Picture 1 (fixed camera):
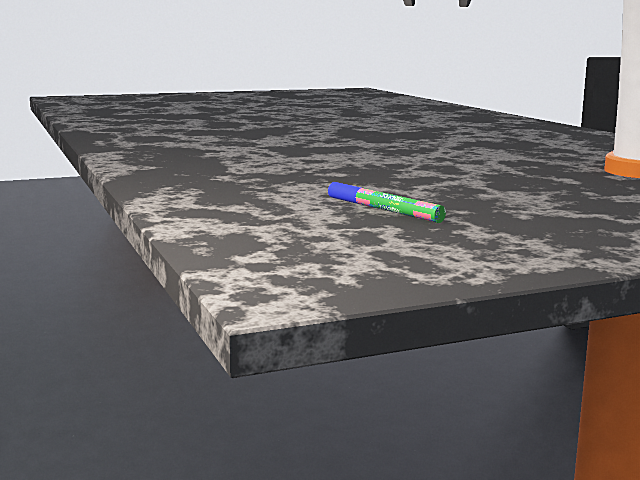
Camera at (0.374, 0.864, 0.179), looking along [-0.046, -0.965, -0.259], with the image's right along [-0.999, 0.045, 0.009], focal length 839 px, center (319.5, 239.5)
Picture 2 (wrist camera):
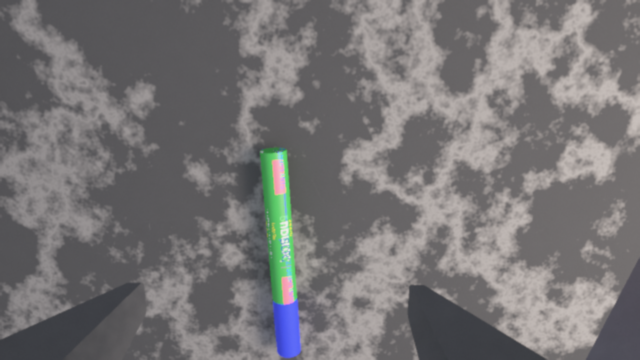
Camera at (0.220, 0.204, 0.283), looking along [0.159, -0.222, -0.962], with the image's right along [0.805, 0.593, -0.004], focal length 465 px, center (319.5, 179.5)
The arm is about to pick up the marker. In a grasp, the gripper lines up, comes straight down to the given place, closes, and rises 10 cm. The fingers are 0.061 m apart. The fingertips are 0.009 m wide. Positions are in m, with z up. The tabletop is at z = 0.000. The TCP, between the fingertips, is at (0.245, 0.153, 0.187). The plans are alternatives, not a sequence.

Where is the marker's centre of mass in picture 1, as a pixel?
(383, 201)

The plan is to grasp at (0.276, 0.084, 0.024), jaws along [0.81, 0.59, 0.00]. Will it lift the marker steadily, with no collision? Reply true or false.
false

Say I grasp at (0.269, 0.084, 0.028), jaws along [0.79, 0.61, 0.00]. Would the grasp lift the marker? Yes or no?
No

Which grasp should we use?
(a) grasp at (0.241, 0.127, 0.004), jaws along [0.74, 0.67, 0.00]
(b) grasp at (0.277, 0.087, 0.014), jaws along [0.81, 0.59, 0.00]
(a)

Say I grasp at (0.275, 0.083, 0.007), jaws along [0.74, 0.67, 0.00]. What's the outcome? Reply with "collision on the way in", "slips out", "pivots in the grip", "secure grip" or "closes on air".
secure grip

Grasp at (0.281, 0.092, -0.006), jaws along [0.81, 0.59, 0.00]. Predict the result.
A finger hits the table on the way in.
